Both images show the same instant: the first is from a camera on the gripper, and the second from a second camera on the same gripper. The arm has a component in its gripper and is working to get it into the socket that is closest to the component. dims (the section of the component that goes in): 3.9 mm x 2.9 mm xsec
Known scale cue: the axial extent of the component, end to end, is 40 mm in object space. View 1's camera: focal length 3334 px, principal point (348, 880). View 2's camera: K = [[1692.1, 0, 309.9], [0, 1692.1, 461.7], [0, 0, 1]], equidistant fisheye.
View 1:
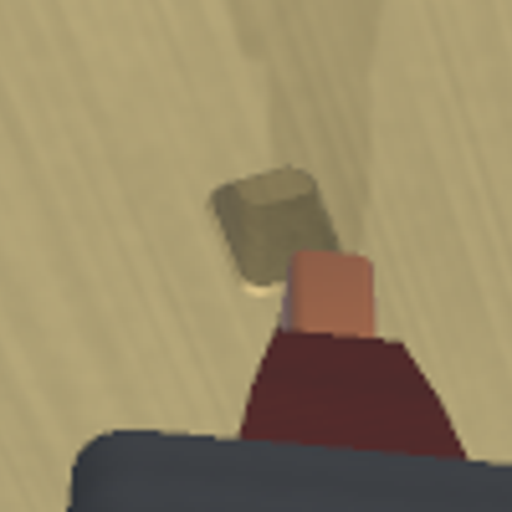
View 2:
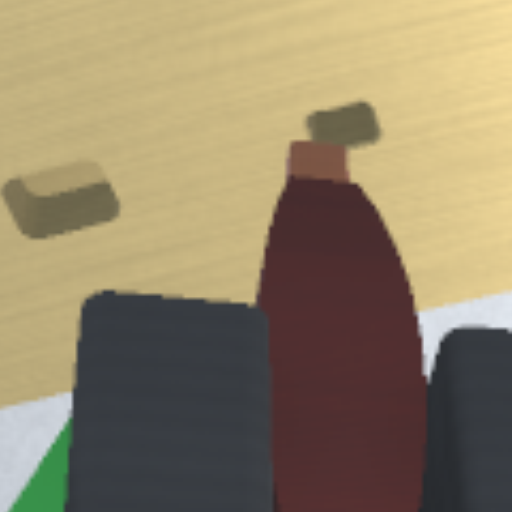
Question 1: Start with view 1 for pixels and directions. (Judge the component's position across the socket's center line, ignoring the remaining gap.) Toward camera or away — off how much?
1.8 mm away from the camera.
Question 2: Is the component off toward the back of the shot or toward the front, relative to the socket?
Toward the back
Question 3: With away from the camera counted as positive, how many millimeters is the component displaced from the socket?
1.8 mm
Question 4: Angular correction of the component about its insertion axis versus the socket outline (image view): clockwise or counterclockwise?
counterclockwise
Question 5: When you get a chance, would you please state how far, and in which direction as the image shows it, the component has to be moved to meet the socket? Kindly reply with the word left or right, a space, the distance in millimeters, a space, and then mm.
left 1.6 mm
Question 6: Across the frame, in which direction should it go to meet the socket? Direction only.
left
